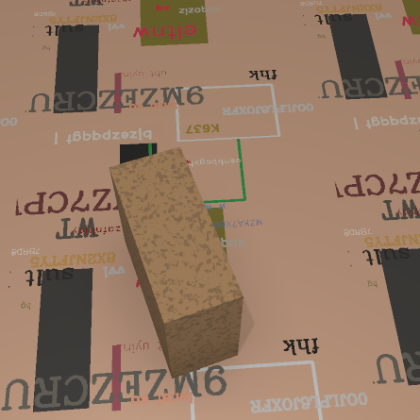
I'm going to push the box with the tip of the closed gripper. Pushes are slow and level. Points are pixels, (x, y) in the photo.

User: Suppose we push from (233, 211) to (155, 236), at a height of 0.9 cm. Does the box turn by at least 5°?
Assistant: Yes.

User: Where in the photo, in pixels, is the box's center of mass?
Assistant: (176, 265)

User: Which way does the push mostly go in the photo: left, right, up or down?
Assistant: left
